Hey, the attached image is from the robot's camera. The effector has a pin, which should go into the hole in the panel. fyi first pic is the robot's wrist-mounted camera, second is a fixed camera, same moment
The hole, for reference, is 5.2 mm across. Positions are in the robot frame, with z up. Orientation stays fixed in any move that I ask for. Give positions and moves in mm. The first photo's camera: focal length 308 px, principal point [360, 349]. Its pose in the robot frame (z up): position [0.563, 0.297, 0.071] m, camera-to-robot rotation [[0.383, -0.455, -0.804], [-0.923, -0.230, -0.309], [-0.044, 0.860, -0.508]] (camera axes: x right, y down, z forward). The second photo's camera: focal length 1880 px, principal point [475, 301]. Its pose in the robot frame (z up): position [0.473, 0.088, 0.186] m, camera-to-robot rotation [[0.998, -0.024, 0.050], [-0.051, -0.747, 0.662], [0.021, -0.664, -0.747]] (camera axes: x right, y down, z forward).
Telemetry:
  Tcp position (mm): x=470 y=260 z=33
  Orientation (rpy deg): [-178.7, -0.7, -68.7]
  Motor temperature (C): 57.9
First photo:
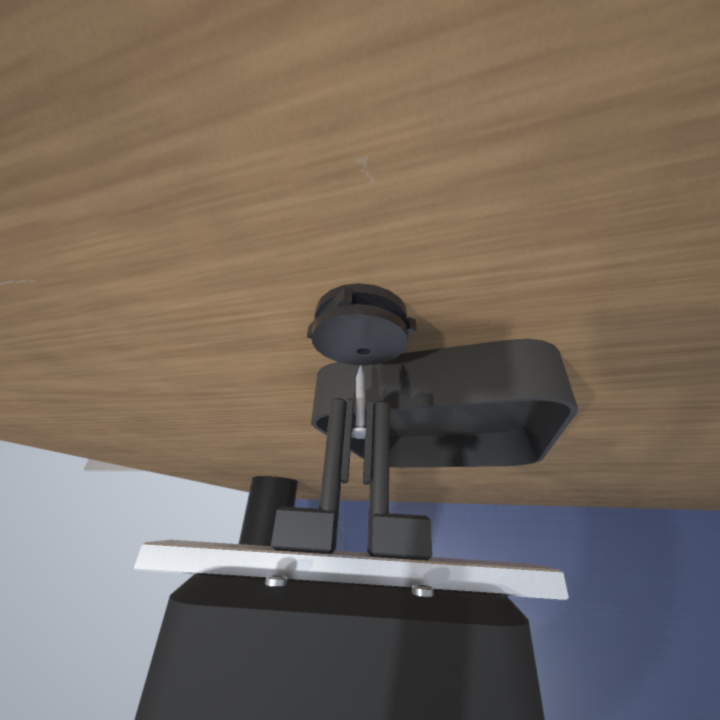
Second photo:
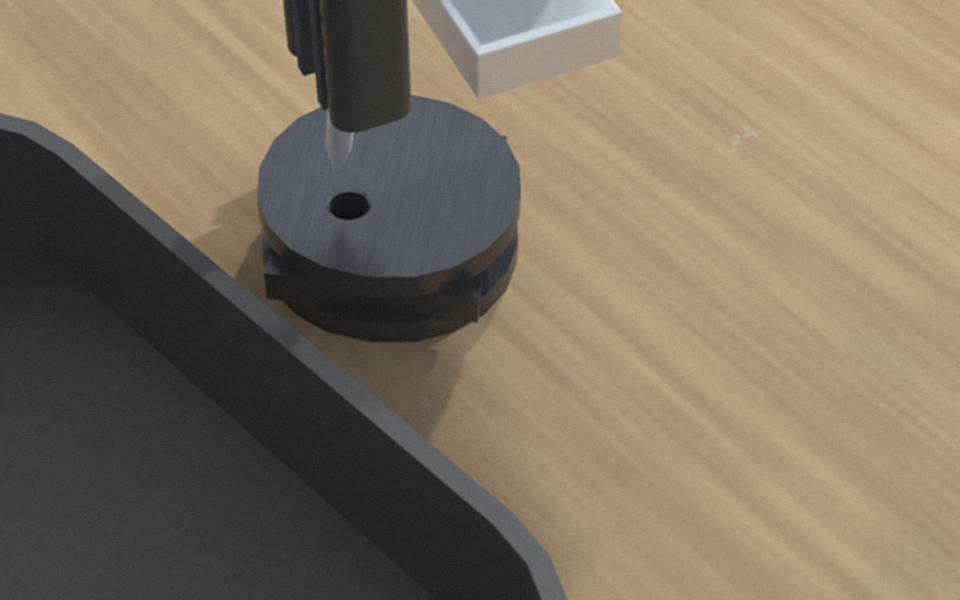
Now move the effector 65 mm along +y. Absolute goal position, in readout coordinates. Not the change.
x=470 y=325 z=33
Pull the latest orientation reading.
[-178.7, -0.7, -68.7]
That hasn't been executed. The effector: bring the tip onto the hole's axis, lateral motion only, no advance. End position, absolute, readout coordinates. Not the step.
x=471 y=260 z=33
